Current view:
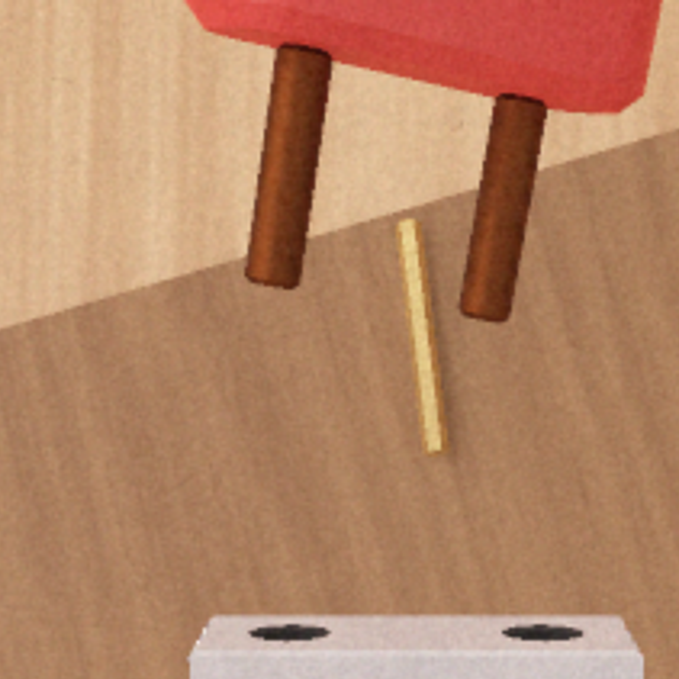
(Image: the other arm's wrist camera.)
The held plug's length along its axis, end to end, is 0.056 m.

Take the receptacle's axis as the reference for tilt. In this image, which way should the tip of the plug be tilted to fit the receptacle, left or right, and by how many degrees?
Right, 10 degrees

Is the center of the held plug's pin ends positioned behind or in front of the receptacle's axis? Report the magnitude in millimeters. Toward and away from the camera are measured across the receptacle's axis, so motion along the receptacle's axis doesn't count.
Behind, 17 mm

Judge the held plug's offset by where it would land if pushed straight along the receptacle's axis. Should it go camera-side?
Yes.

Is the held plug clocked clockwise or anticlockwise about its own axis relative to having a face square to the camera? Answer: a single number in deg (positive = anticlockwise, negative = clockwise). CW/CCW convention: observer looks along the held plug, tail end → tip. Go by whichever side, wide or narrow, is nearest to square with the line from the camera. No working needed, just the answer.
+26

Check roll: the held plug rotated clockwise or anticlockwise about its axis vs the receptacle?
Anticlockwise

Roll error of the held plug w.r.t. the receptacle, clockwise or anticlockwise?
Anticlockwise
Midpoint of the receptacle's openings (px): (416, 632)
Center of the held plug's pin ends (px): (380, 303)
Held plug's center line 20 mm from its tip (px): (423, 39)
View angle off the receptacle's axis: 79°
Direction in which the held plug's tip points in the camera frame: [-0.17, 0.94, 0.29]
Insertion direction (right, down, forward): [0.00, 0.96, 0.28]
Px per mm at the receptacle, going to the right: 13.3
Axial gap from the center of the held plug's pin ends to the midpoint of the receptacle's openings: 24 mm
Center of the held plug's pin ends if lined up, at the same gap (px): (416, 308)
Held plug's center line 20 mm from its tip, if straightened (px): (378, 35)
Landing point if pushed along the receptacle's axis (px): (381, 593)
